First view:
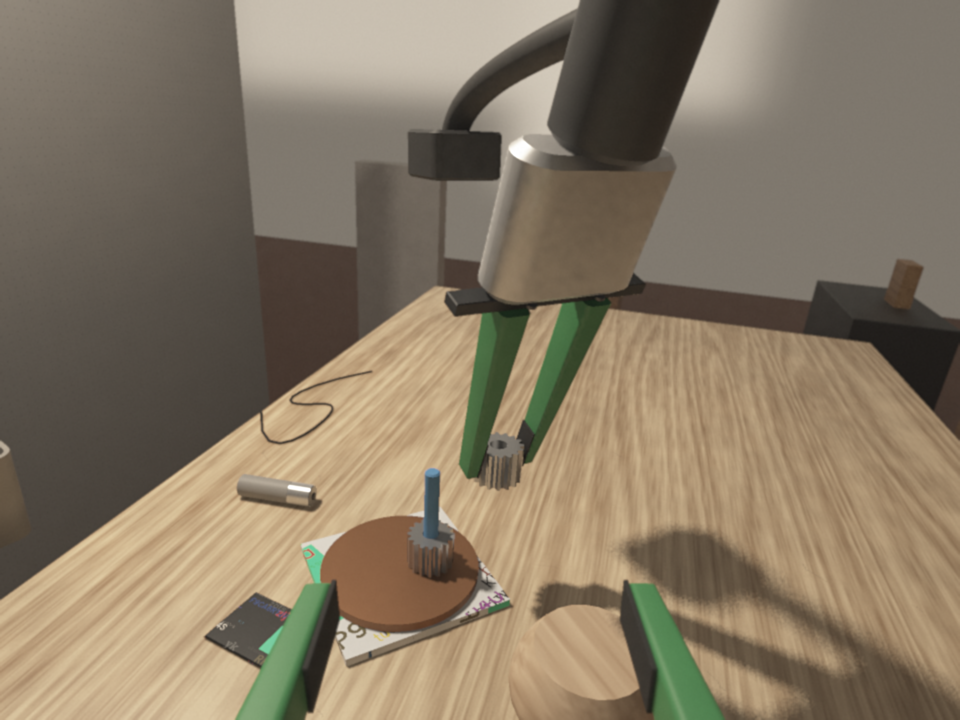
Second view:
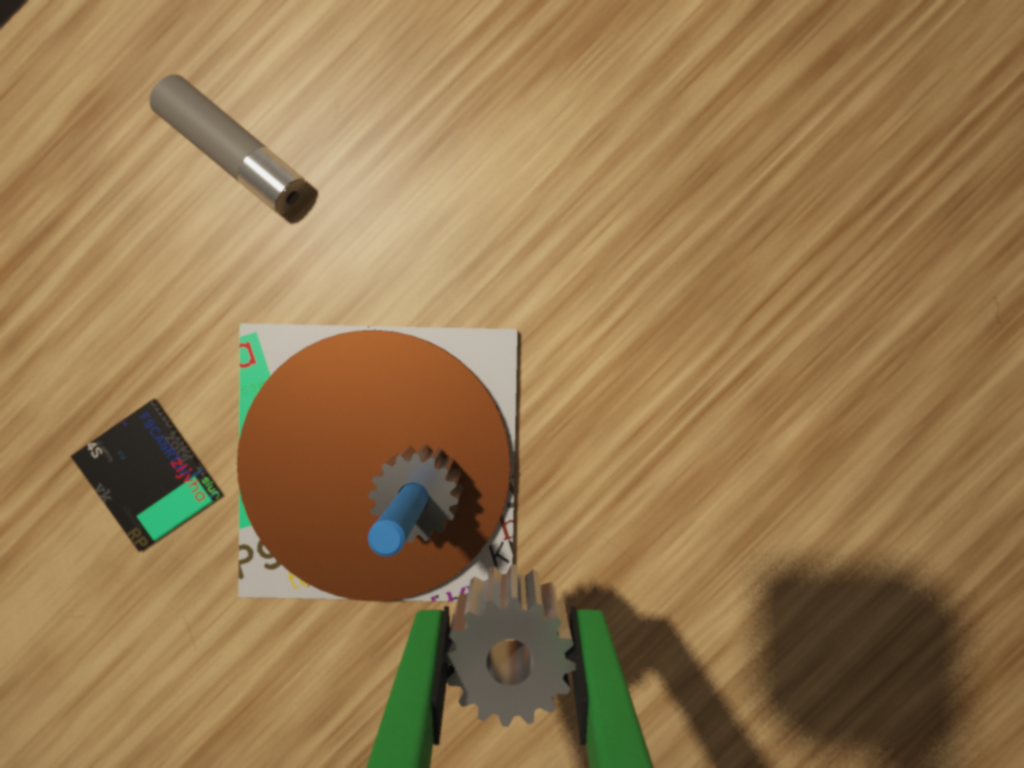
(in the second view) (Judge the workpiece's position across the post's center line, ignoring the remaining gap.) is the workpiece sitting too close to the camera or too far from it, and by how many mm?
too far from the camera, 10.5 mm

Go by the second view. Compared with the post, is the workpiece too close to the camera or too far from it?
Too far

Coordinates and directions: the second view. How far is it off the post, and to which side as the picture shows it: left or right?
31.9 mm to the right

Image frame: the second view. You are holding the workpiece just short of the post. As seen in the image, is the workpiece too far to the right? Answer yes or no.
Yes

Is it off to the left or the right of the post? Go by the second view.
right
